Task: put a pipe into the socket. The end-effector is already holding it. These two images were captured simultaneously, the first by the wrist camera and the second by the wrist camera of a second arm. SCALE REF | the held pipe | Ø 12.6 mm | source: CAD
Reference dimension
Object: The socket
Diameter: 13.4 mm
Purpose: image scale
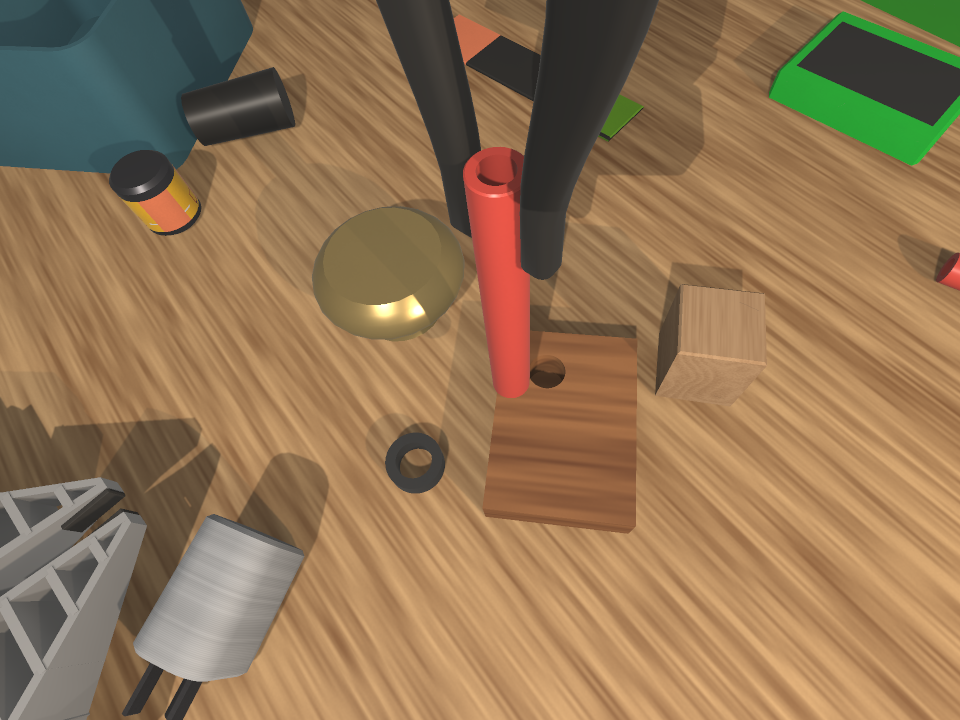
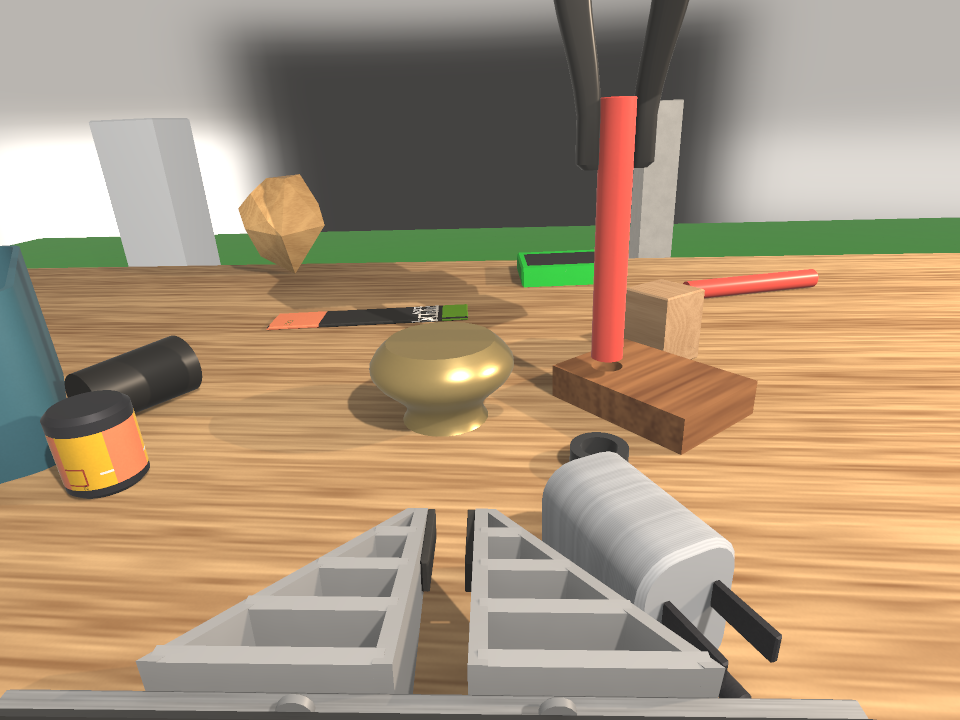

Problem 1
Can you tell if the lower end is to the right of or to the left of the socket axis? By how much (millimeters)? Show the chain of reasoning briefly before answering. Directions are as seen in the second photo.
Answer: Lower end at [606, 356], socket at [606, 365]
Gap along the axis ≈ 10.3 mm
Pushed straight in, it lands at [605, 379]
Its miss has a component of 0.6 px to the left
Scale that way ≈ 2.4 px/mm
Offset = 0.6 / 2.4 = 0.2 mm
Answer: Left, 0.2 mm

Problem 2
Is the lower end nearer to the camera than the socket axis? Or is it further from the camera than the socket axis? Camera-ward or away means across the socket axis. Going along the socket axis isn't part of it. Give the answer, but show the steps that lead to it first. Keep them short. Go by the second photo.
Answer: The second photo: lower end at [606, 356], socket at [606, 365]
The first photo: lower end at [511, 381], socket at [546, 371]
Let g be the gap along the axis, d the offset away from the second photo's camera, and s the offset to the right in the second photo
s ≈ -0.2 mm
In the second photo it looks 3.7 mm out along the axis: 0.92 g + 0.39 d = 3.7
In the first photo it looks -11.8 mm across the axis (right is positive): 0.77 d + 0.64 s = -11.8
Solving: g = 10.4 mm, d = -15.2 mm
Answer: Nearer

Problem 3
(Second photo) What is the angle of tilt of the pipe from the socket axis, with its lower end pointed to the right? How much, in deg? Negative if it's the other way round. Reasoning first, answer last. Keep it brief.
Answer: Lower end at [606, 356]
50 mm back along its center line: [612, 232]
If it were straight, that would be at [612, 232]
The difference has a component of 0.0 px to the right
At about 2.73 px/mm, that's 0.0 / 2.73 = 0.0 mm
Its back end leans asin(0.0 / 50) = 0° that way
Answer: 0
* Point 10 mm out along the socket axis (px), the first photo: [547, 359]
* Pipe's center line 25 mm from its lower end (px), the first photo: [508, 347]
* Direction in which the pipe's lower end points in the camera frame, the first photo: [0.08, 0.44, 0.89]
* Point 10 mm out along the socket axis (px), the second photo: [607, 344]
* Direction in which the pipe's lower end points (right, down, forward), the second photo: [0.04, 0.92, 0.38]
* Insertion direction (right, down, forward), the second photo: [0.04, 0.92, 0.38]
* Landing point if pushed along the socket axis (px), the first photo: [512, 392]
